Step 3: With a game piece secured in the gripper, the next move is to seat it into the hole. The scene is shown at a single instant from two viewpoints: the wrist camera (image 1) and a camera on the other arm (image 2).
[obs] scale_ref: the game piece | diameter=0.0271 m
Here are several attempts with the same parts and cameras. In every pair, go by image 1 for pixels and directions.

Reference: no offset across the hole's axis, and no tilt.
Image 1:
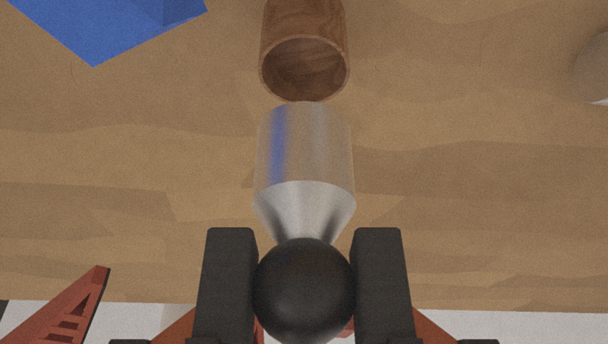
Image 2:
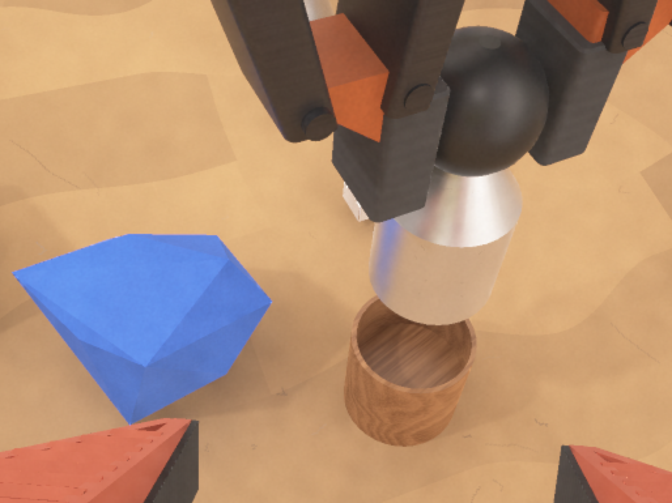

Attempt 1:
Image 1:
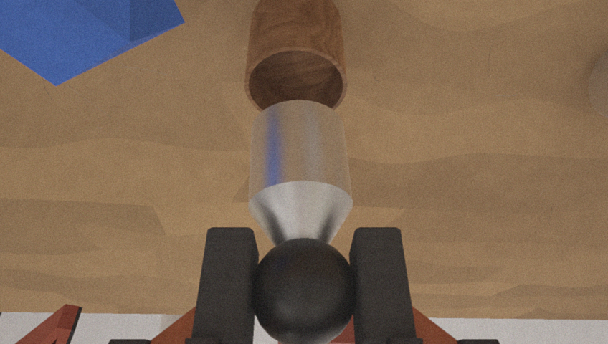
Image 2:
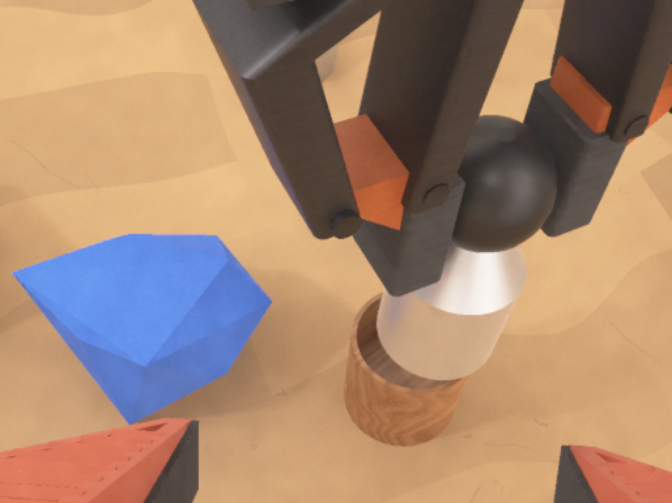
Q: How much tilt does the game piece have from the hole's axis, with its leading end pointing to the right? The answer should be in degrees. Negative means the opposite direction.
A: -2
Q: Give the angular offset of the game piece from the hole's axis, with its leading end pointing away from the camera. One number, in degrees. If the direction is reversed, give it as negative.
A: -1
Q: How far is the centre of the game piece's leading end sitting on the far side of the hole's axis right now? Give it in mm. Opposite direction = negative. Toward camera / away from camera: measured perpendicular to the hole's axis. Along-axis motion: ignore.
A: 5.8
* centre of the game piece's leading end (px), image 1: (297, 130)
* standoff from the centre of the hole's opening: 11.5 mm

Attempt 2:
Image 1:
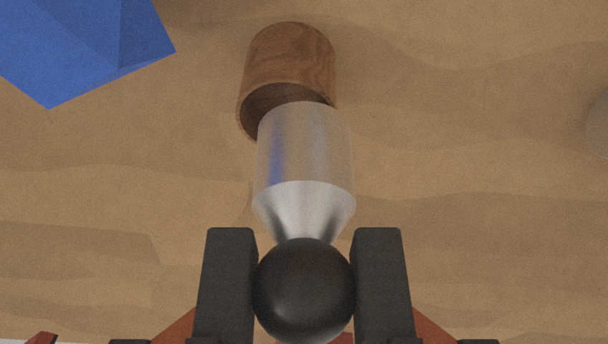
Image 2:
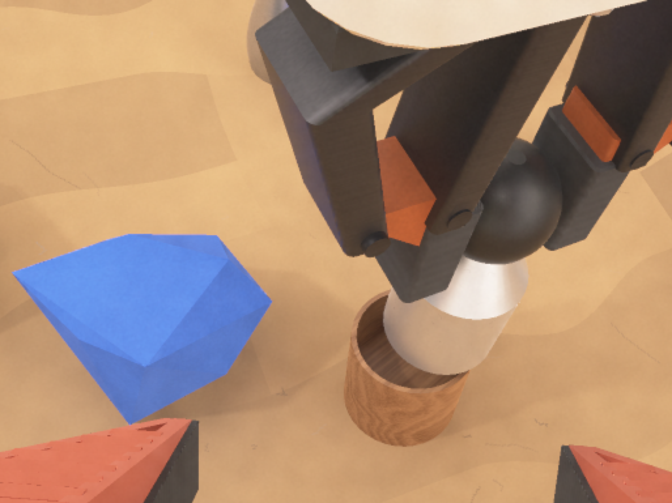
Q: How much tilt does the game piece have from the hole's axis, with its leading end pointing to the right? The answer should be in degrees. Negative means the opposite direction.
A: -2
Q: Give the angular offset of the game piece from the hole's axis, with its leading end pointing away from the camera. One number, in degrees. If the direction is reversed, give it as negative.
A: -5
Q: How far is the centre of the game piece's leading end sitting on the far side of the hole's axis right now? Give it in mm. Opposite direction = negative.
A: 0.8
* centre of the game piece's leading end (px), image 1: (304, 132)
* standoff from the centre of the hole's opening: 3.9 mm

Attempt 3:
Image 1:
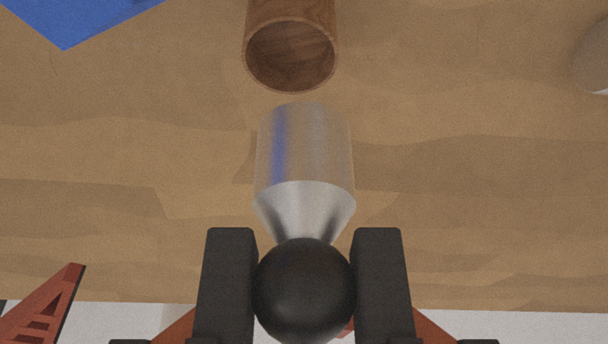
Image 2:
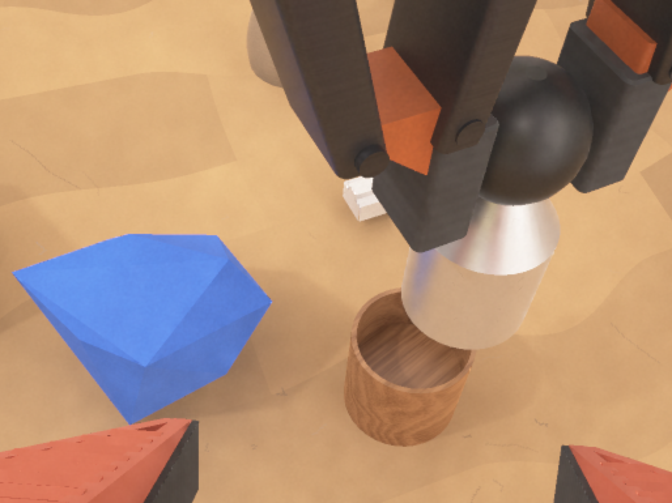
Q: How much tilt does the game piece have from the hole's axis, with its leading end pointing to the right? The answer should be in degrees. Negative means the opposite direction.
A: 0
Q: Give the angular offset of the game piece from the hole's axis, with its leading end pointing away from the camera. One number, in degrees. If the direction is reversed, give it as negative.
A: 0
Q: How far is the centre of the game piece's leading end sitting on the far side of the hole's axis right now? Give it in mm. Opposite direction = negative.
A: 7.1
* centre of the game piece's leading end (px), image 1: (304, 132)
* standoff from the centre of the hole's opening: 23.6 mm

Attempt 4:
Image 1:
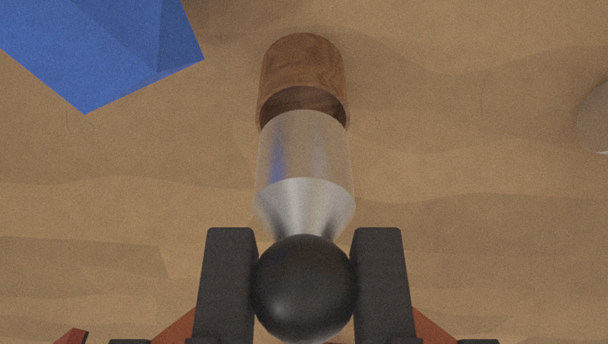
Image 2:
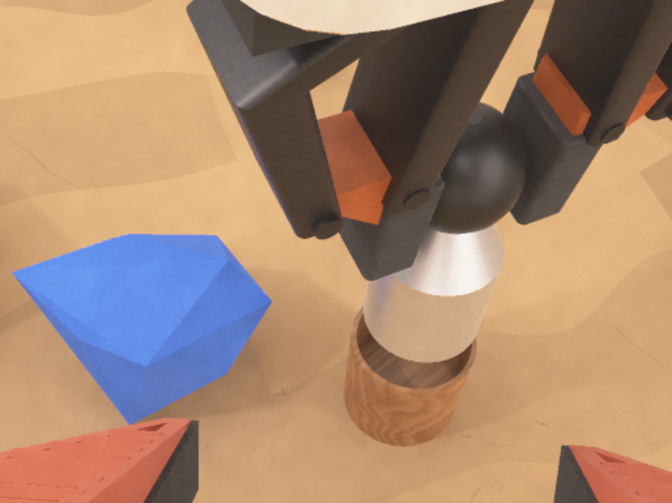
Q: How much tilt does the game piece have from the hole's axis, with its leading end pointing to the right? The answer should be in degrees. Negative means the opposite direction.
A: 0
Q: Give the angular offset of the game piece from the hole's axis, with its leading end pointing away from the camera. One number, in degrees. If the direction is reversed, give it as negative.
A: 0
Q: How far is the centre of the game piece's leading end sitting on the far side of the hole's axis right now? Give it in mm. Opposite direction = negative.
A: -0.1
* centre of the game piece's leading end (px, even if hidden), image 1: (303, 143)
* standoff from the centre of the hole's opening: 10.1 mm

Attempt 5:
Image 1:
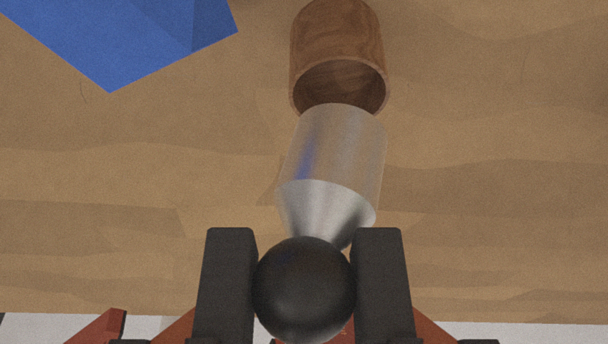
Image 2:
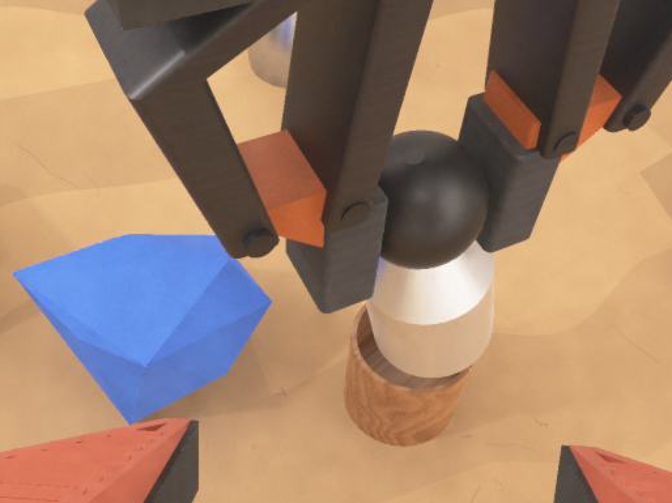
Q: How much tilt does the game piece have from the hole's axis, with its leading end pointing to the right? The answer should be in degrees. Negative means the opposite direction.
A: 13
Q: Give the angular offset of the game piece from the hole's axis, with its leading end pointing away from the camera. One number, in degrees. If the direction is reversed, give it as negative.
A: 2
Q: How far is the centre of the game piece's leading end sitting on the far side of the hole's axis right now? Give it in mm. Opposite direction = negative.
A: 4.4
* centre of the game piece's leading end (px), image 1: (341, 135)
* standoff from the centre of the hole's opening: 11.6 mm
